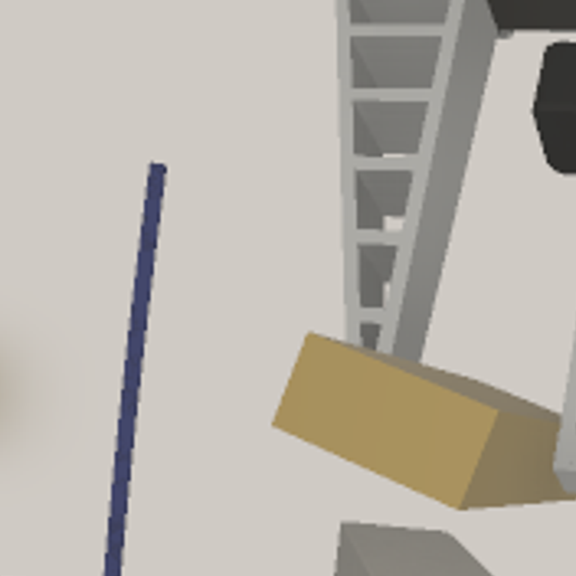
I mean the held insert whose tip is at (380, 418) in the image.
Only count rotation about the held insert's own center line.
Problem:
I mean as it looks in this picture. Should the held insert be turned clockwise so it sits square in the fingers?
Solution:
no
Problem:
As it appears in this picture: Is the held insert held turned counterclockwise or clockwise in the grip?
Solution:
clockwise
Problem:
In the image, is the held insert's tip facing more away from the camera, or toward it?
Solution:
toward
